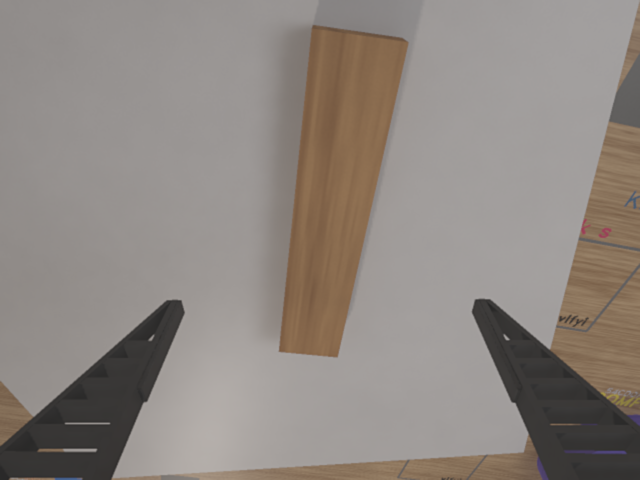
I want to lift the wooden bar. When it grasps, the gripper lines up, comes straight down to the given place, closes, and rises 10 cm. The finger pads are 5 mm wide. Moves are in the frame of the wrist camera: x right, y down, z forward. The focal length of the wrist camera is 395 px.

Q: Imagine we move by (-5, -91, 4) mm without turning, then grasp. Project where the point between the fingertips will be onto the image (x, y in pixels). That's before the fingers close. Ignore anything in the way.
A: (311, 20)

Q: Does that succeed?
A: No

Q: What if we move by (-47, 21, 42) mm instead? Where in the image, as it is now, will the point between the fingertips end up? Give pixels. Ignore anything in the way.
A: (213, 338)

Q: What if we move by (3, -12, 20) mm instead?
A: (333, 263)
